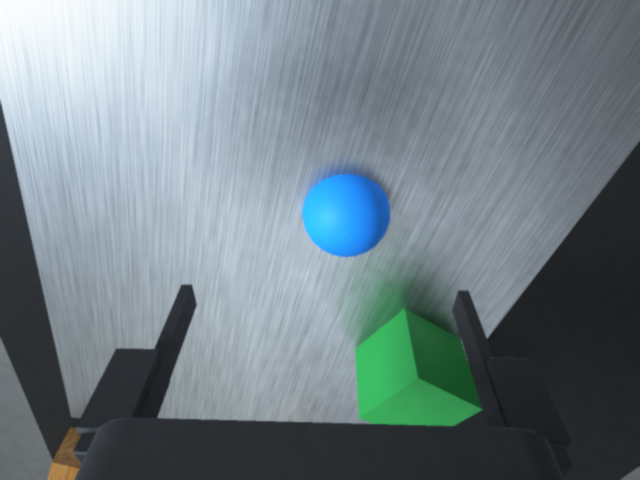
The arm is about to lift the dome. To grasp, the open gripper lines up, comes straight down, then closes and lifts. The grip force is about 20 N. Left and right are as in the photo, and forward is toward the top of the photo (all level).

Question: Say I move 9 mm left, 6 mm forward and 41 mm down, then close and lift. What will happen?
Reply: It slips out of the fingers as they lift.

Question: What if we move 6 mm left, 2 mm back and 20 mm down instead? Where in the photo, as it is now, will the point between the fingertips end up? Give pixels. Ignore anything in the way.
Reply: (311, 267)

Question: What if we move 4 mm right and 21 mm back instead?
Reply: (332, 330)

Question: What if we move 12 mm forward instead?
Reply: (324, 274)

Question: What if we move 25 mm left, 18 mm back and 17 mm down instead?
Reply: (272, 297)

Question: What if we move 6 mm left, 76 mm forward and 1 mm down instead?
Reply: (306, 111)

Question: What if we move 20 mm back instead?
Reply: (323, 328)

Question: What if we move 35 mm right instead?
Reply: (410, 297)
